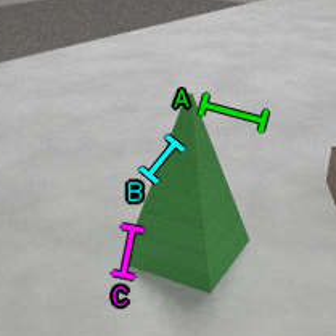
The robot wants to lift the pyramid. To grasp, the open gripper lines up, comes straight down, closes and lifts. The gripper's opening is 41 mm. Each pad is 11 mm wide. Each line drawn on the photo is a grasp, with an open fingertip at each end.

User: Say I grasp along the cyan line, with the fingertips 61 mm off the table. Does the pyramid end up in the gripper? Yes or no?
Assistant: Yes
